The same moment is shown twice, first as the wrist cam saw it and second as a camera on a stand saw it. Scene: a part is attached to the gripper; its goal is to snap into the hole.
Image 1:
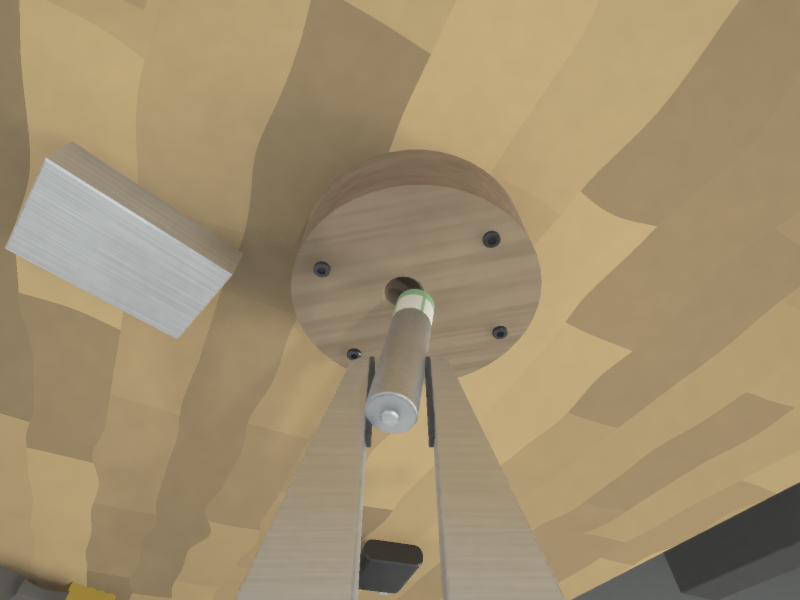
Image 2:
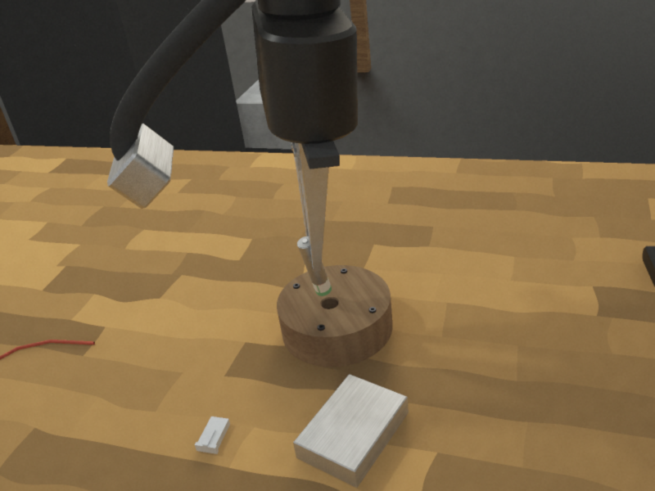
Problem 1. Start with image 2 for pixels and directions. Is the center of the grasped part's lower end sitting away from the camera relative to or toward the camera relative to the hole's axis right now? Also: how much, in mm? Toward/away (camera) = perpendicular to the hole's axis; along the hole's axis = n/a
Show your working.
Image 2: tip at [323, 290], hole at [329, 302]
Image 1: tip at [415, 305], hole at [403, 293]
Let g be the gap along the axis, d the offset away from image 2's camera, and s the offset to the right in image 2
s ≈ -2.4 mm
In image 2 it looks 8.5 mm out along the axis: 0.79 g + 0.62 d = 8.5
In image 1 it looks 3.5 mm across the axis (right is positive): 1.0 d - 0.09 s = 3.5
Solving: g = 8.2 mm, d = 3.3 mm
=> away, 3.3 mm

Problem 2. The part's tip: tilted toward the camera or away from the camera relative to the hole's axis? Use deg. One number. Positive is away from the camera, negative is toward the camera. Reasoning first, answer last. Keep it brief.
Tip at [323, 290]
30 mm back along its center line: [311, 258]
If it were straight, that would be at [318, 251]
The difference has a component of 4.3 px toward the camera
At about 0.91 px/mm, that's 4.3 / 0.91 = 4.7 mm
Its back end leans asin(4.7 / 30) = 9° that way, so its tip points away from the camera
=> 9

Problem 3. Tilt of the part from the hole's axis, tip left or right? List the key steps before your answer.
Tip at [323, 290]
30 mm back along its center line: [311, 258]
If it were straight, that would be at [318, 251]
The difference has a component of 7.6 px left
At about 1.63 px/mm, that's 7.6 / 1.63 = 4.7 mm
Its back end leans asin(4.7 / 30) = 9° that way, so its tip points right
=> right
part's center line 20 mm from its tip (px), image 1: [406, 345]
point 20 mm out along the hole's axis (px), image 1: [403, 339]
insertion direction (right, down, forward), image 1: [0.00, -0.62, 0.79]
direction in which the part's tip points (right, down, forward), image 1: [0.14, -0.47, 0.87]
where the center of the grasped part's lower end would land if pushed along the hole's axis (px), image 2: [325, 300]
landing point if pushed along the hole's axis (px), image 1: [414, 287]

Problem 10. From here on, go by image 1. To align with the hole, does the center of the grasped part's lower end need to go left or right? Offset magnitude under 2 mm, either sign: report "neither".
left

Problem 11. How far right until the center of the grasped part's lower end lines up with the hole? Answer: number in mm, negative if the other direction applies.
-3.5
